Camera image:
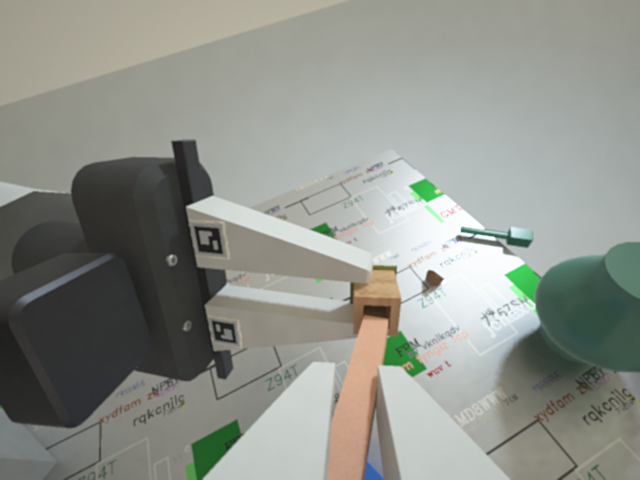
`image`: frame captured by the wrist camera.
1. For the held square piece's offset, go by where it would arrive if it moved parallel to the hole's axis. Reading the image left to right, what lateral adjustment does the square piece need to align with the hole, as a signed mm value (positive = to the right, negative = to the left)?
+0.8 mm

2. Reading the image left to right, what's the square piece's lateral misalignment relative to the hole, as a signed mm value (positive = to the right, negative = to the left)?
-0.8 mm

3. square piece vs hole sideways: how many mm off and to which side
0.8 mm, left

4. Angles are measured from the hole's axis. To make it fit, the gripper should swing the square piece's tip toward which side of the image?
Left

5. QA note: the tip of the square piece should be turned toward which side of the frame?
Left

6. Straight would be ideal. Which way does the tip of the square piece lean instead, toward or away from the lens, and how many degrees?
Away from the lens, 4°

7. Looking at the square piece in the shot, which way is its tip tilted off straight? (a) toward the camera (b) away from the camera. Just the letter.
b

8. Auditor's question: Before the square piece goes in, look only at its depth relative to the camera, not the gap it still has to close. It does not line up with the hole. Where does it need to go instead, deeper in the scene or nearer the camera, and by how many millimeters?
Nearer the camera, 3.7 mm

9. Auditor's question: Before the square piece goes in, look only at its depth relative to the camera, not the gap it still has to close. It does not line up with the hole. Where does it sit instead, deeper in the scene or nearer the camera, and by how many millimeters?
Deeper in the scene, 3.7 mm
